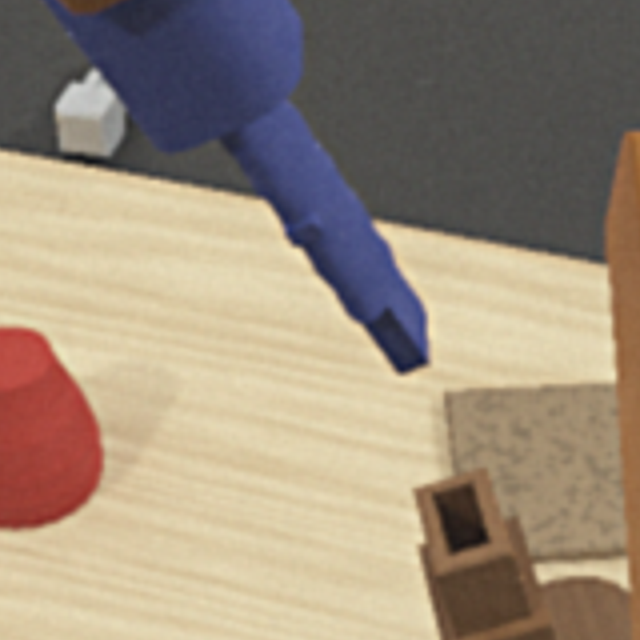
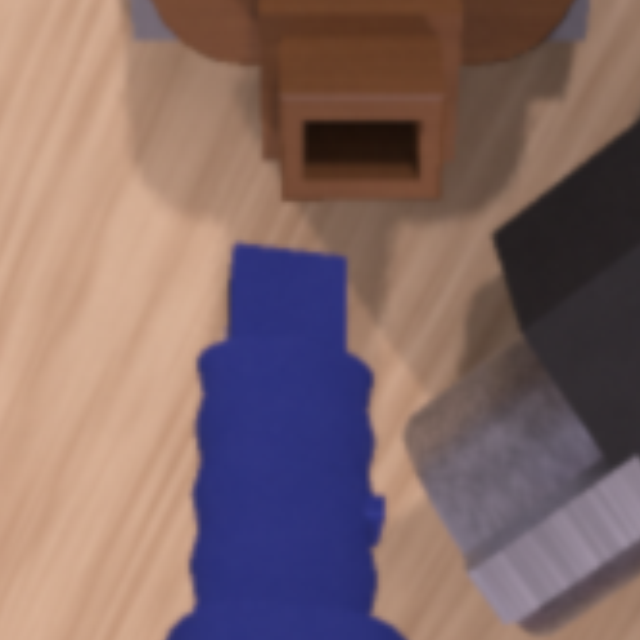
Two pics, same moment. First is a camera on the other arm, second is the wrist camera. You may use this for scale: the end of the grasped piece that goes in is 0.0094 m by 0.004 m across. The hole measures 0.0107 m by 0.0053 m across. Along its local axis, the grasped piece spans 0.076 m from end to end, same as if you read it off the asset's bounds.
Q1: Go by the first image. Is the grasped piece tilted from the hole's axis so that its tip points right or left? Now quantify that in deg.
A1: Right, 13°

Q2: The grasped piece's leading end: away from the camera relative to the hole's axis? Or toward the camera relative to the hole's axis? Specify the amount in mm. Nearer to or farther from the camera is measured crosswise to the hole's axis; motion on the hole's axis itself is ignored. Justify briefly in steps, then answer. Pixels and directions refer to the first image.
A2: The first image: tip at [413, 343], hole at [460, 518]
The second image: tip at [286, 268], hole at [361, 150]
Let g be the gap along the axis, d the offset away from the first image's camera, and s the offset to the right in the first image
s ≈ 1.2 mm
In the first image it looks 20.5 mm out along the axis: 0.68 g + 0.73 d = 20.5
In the second image it looks -6.6 mm across the axis (right is positive): -1.0 d + 0.03 s = -6.6
Solving: g = 23.0 mm, d = 6.6 mm
So: Away, 6.6 mm

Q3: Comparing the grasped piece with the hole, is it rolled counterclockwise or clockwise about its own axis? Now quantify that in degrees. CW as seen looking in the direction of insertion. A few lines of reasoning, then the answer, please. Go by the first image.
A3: Across its tip, its midline runs from [398, 349] to [428, 337]
Matched to the hole, that would run from [399, 351] to [428, 335]
So it's rolled about 9° clockwise
So: Clockwise, 9°
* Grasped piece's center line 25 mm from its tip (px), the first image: [308, 195]
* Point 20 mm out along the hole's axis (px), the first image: [422, 402]
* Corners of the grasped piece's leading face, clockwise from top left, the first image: [397, 322], [426, 310], [431, 365], [400, 377]
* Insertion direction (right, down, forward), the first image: [0.26, 0.72, 0.64]
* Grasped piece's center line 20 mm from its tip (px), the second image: [285, 451]
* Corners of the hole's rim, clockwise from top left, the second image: [302, 120], [421, 120], [419, 179], [303, 180]
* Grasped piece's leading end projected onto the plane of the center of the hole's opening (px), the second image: [288, 140]
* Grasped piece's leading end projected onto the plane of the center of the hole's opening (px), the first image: [457, 477]

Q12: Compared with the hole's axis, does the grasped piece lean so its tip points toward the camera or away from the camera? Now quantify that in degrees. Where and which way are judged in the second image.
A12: Toward, 13°

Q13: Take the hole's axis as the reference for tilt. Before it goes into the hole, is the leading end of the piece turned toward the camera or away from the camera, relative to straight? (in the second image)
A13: toward

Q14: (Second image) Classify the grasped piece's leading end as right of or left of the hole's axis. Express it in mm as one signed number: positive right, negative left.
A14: -6.6

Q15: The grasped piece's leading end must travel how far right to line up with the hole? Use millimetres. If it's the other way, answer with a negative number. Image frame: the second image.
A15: 6.6
